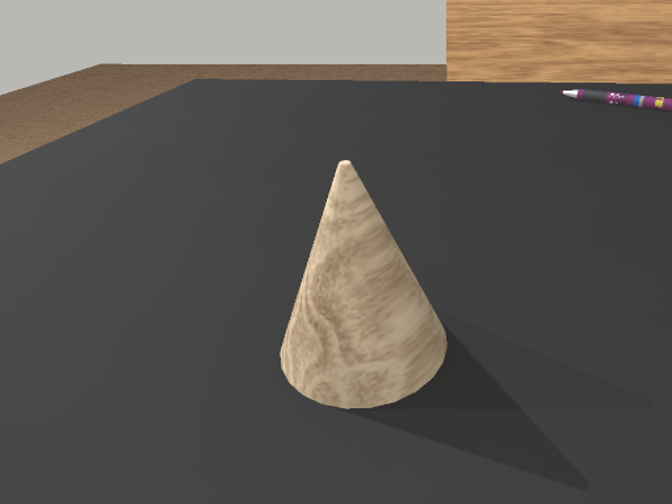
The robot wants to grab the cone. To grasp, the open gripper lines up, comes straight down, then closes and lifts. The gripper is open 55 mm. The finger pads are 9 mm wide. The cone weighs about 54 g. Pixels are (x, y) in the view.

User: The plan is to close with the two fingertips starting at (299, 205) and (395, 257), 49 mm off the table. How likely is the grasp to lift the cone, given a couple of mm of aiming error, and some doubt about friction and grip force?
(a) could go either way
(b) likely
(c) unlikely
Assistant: b
